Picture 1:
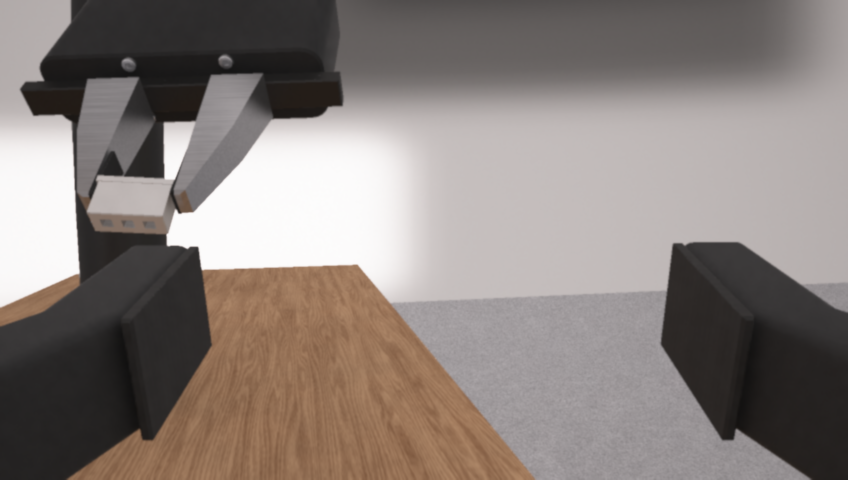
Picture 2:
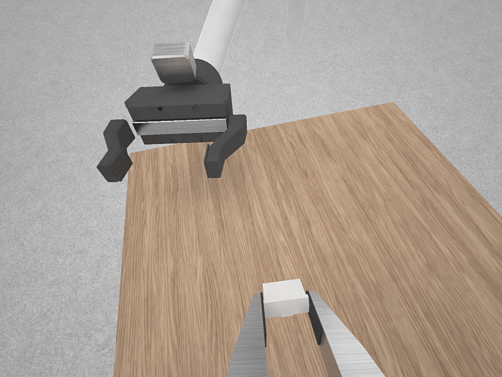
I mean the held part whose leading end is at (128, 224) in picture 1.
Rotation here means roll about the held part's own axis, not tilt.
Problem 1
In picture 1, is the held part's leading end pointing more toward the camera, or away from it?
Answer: toward
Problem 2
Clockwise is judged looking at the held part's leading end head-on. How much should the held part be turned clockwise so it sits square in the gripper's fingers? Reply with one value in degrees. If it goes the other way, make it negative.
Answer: -6
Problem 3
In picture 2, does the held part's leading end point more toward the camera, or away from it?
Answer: away
